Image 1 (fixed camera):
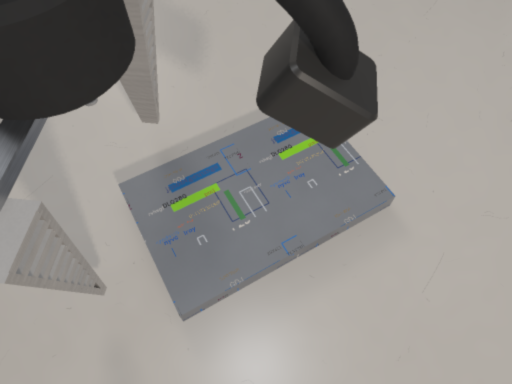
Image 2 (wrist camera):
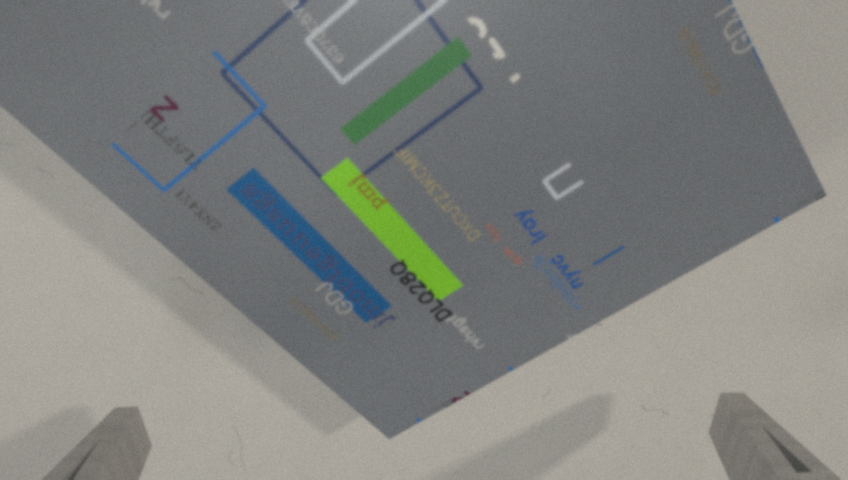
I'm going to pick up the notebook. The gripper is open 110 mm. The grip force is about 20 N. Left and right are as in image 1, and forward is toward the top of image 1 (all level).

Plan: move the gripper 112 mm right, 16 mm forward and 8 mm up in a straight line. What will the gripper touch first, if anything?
Nothing
